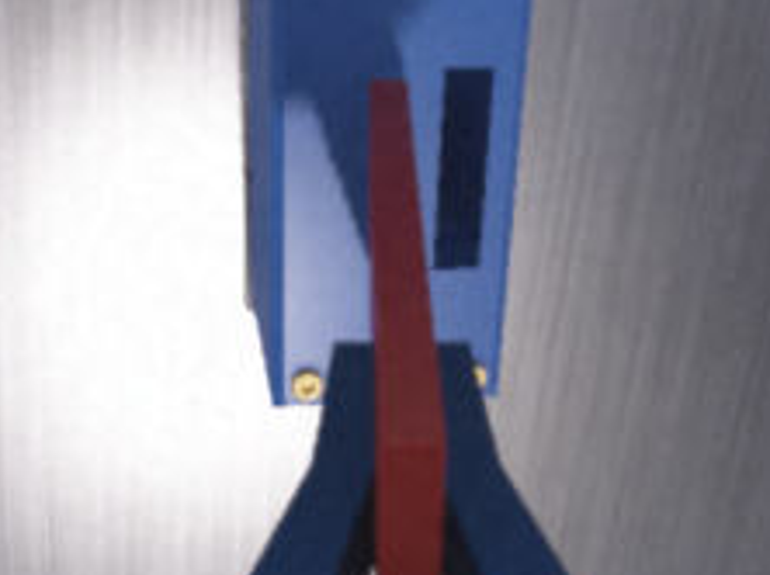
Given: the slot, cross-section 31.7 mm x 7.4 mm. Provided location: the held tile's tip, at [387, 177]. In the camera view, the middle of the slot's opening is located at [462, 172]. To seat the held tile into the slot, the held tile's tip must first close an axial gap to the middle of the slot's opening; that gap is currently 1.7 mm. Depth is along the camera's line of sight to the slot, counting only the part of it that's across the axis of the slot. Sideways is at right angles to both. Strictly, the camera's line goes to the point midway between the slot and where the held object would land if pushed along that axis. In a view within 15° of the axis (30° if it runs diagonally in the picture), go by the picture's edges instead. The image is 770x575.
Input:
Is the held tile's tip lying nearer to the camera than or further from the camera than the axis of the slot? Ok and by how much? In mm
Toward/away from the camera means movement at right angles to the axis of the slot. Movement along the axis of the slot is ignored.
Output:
6.0 mm nearer
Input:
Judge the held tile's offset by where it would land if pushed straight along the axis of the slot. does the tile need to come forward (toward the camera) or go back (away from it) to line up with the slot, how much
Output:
back, 6.0 mm
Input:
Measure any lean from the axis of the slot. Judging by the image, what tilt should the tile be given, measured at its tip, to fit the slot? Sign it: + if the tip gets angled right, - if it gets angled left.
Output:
-8°
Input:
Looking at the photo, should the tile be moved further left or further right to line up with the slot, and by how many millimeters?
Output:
Further right, 9.9 mm
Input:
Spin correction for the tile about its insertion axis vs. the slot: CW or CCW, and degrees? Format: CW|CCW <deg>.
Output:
CW 2
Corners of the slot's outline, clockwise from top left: [444, 68], [494, 67], [479, 268], [432, 270]
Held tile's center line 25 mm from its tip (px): [391, 249]
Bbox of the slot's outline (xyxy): [432, 67, 494, 270]
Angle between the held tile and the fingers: 18°
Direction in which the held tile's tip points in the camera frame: [0.01, -0.47, 0.88]
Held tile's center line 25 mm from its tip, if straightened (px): [420, 245]
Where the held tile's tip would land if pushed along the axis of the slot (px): [385, 173]
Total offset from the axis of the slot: 11.6 mm
